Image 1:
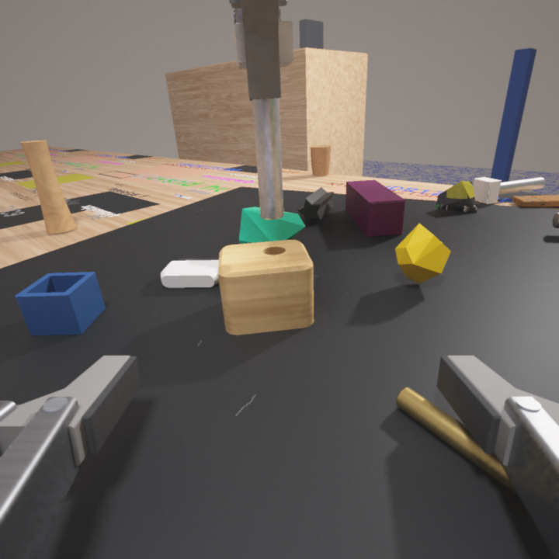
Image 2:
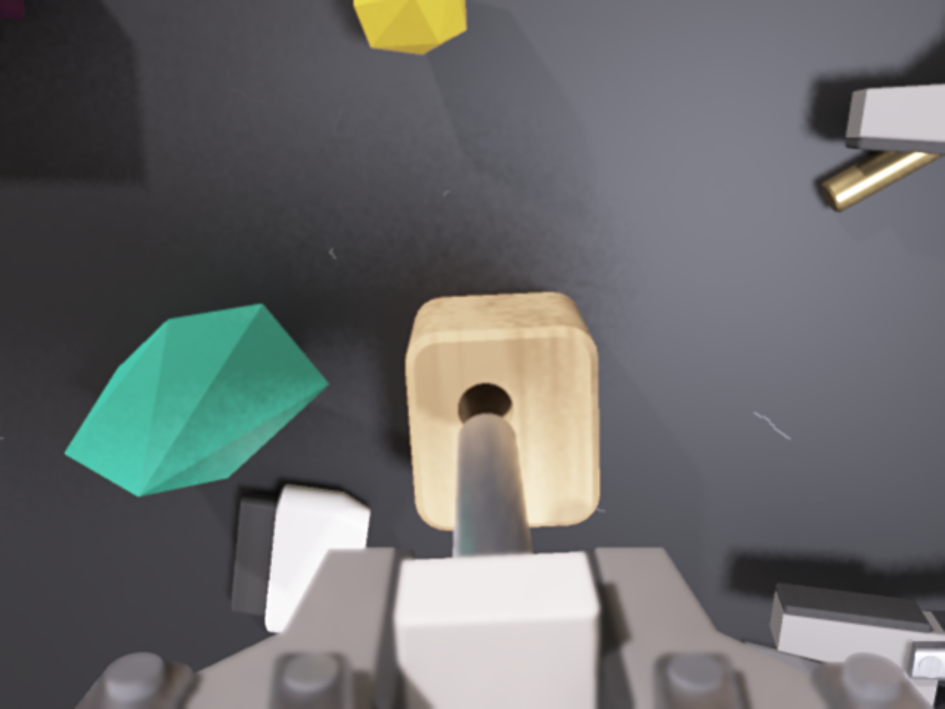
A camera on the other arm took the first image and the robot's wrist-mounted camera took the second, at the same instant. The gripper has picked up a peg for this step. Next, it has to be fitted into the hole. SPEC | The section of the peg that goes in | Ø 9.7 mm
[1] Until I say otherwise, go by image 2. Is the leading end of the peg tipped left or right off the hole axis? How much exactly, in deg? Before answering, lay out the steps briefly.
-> Leading end at (486, 441)
50 mm back along its center line: (496, 611)
If it were straight, that would be at (493, 613)
The difference has a component of 2.5 px right
At about 9.16 px/mm, that's 2.5 / 9.16 = 0.3 mm
Its back end leans asin(0.3 / 50) = 0° that way
Final answer: 0°
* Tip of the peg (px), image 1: (272, 216)
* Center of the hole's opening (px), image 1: (274, 250)
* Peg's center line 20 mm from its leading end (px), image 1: (269, 166)
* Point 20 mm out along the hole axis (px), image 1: (271, 205)
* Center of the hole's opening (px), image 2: (485, 409)
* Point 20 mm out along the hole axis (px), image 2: (487, 453)
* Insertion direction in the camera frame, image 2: [0.00, -0.29, 0.96]
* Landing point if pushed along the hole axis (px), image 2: (485, 409)
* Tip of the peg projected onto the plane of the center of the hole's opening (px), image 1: (274, 250)
